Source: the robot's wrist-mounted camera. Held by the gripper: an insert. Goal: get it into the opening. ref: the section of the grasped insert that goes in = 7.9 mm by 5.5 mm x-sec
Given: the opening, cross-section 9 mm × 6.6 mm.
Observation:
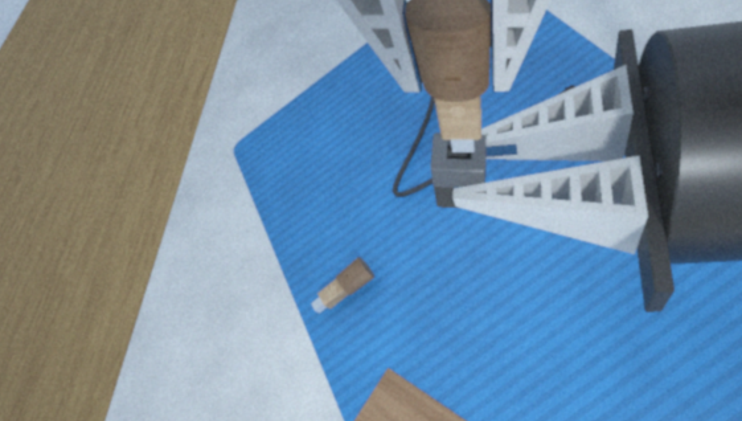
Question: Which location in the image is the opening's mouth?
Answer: (458, 151)

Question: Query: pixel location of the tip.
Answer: (463, 146)

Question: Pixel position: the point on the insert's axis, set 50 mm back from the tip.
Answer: (448, 12)

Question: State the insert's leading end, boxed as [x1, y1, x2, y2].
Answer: [452, 140, 474, 152]

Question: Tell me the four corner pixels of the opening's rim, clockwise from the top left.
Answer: (447, 143), (471, 144), (470, 158), (446, 157)

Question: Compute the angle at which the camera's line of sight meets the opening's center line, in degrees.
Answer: 42°

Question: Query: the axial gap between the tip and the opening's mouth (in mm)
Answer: 3 mm

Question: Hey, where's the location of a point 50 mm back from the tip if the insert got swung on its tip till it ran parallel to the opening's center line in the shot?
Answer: (456, 7)

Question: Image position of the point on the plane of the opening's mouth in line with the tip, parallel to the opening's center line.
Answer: (463, 151)

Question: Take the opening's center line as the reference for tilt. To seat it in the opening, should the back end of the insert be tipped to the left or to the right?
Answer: right

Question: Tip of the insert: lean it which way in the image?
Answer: Left

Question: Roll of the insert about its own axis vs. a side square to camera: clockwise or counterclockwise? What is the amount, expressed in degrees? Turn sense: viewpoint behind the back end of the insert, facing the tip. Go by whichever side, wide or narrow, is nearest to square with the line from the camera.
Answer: Clockwise, 6°

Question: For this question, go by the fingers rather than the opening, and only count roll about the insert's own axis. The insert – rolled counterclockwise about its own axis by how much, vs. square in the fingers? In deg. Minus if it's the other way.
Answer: 0

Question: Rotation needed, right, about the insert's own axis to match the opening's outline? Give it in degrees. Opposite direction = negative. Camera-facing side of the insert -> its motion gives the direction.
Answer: -1

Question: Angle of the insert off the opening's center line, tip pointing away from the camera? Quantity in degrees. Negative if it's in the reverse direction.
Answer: +2
